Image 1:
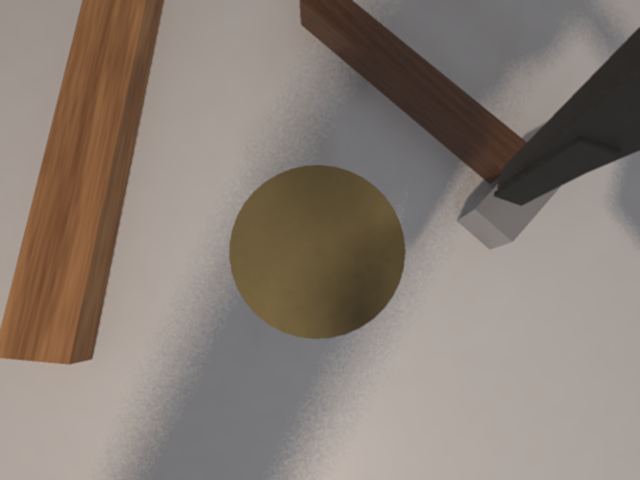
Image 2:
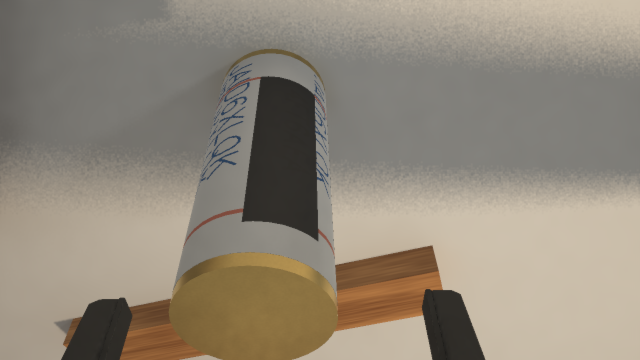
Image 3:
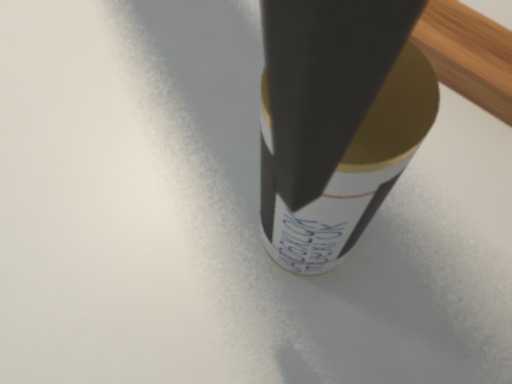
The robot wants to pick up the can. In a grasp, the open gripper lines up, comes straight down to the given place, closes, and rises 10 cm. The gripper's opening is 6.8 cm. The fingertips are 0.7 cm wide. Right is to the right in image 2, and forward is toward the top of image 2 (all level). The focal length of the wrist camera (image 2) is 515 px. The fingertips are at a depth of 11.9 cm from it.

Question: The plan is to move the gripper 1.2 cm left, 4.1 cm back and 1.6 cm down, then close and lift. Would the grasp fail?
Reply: Yes

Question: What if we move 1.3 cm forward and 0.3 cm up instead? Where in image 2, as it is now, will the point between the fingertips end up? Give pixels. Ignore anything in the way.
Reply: [271, 274]

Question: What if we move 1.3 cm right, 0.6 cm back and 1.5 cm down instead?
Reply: [329, 266]

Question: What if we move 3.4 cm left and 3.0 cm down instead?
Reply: [157, 214]

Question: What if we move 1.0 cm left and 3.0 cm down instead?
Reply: [245, 212]

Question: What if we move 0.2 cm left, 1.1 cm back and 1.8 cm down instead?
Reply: [274, 272]

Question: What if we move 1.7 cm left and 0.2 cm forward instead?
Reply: [201, 298]
